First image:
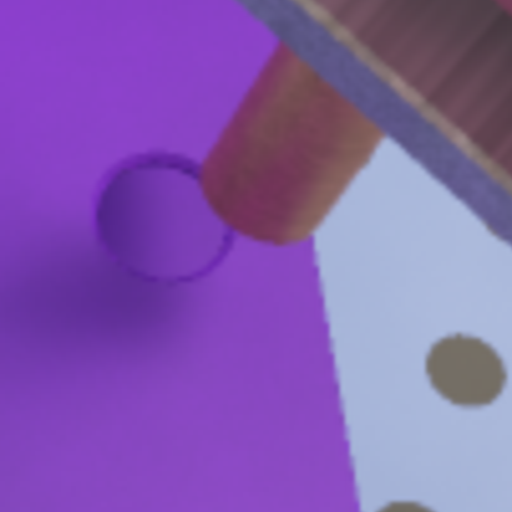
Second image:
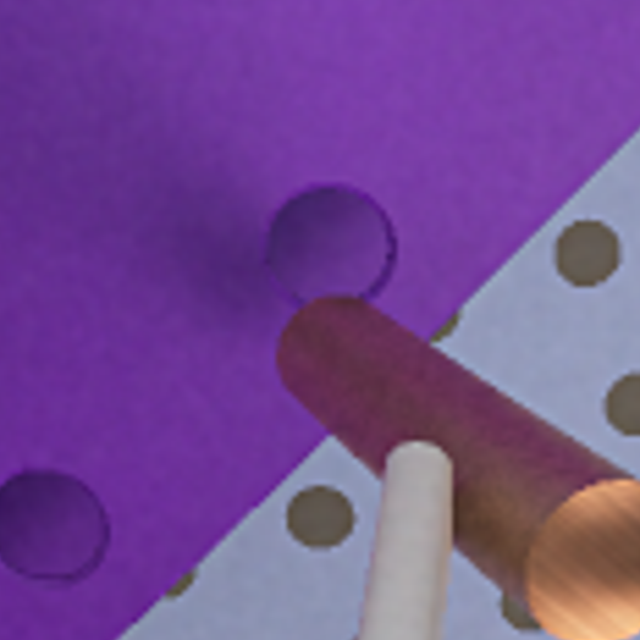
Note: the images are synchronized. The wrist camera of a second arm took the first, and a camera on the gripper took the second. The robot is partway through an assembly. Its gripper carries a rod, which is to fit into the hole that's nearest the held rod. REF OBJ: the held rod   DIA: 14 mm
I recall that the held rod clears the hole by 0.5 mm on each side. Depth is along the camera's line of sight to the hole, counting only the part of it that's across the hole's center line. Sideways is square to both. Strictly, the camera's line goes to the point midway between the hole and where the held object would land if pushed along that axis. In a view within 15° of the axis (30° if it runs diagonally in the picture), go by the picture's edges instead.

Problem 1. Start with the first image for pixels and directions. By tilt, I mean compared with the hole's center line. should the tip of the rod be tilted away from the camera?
yes
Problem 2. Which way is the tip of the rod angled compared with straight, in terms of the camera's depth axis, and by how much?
Toward the camera, 13.8°
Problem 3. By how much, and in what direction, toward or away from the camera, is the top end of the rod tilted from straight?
13.8° away from the camera
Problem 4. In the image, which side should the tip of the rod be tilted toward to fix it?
Right
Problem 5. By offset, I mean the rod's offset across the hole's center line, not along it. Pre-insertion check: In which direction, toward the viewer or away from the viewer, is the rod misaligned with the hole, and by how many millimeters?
Toward the viewer, 2.2 mm
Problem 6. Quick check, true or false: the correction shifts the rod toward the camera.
False
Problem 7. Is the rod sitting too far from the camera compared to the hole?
No
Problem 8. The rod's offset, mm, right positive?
8.1 mm
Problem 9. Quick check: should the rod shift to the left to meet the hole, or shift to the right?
It should shift to the left.
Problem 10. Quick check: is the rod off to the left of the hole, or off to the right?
It's off to the right.
